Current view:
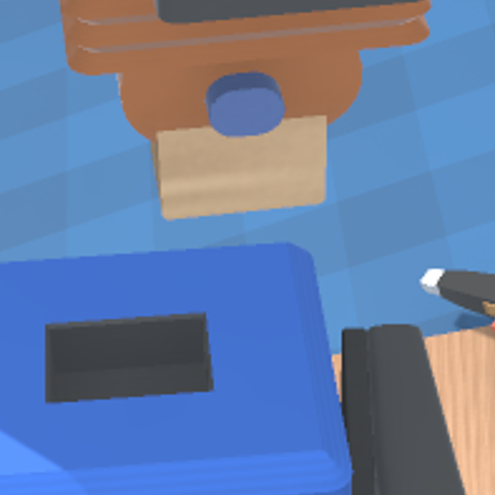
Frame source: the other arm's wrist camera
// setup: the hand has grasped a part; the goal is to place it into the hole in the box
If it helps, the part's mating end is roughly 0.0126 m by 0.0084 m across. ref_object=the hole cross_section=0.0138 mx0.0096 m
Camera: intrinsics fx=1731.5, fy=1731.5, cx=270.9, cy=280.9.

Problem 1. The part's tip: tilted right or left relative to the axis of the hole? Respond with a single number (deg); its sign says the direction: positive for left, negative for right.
0
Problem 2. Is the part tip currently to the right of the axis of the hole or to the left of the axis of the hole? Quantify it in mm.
9.9 mm right
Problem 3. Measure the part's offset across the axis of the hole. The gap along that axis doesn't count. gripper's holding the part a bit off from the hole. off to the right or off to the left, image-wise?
to the right
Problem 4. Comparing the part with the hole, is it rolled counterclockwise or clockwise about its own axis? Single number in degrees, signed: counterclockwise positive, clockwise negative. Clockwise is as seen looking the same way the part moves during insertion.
3
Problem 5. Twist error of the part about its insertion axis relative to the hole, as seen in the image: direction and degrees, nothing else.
counterclockwise 3°
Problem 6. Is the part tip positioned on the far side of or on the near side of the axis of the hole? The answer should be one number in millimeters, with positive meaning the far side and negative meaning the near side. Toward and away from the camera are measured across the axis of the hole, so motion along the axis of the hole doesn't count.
-3.1
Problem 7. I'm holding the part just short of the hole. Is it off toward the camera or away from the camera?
It's off toward the camera.
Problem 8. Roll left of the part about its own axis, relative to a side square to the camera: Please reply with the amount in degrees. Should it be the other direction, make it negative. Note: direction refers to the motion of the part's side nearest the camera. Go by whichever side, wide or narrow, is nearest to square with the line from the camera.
-7
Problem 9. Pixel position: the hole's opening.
[127, 356]
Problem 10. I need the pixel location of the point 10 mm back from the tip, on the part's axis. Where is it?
[233, 74]
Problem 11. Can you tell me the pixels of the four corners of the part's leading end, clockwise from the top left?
[155, 158], [303, 143], [320, 203], [166, 220]
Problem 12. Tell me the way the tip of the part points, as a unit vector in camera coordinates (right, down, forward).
[0.01, 0.76, 0.65]
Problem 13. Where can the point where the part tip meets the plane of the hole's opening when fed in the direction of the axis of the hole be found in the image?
[242, 374]
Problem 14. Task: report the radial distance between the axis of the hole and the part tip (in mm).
10.3
